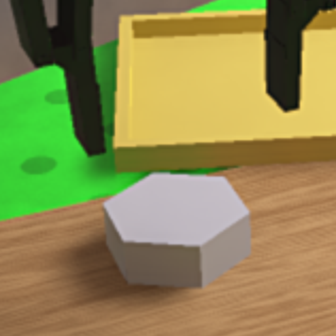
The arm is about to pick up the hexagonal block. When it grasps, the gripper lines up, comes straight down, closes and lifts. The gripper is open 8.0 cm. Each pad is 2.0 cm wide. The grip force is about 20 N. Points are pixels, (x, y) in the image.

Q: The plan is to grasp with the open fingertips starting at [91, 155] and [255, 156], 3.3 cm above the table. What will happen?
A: The fingers miss it, and close on air.
